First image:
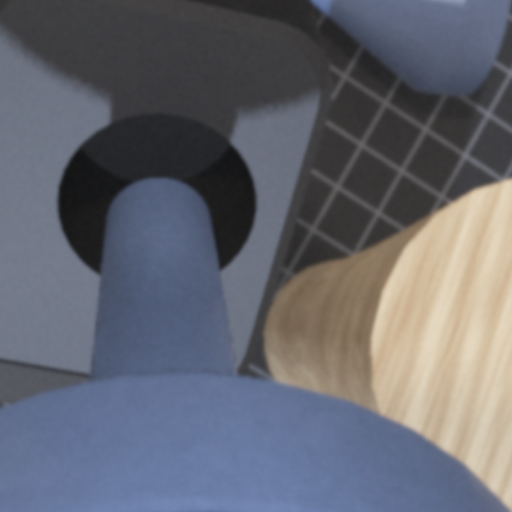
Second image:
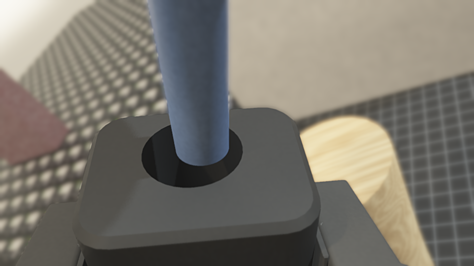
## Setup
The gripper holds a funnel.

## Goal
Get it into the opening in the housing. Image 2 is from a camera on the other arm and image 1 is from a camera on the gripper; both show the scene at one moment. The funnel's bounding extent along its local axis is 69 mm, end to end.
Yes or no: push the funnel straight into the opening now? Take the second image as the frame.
Yes. It's lined up and straight, so push it straight in.
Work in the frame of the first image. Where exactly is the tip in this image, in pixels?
(158, 225)
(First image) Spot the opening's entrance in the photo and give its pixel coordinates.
(157, 205)
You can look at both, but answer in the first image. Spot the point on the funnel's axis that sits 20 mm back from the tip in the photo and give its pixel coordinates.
(162, 342)
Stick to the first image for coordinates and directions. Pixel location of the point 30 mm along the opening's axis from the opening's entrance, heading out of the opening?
(162, 390)
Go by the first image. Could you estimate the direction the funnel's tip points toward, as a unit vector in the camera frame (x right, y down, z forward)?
[-0.09, -0.50, 0.86]
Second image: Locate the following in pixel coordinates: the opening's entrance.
(192, 150)
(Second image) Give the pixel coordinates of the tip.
(202, 147)
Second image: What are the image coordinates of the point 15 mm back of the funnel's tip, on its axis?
(195, 74)
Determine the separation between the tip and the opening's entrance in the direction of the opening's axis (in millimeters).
0 mm
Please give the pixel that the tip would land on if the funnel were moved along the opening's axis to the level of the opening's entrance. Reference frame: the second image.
(202, 148)
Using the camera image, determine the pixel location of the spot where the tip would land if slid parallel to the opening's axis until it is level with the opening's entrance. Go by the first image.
(158, 224)
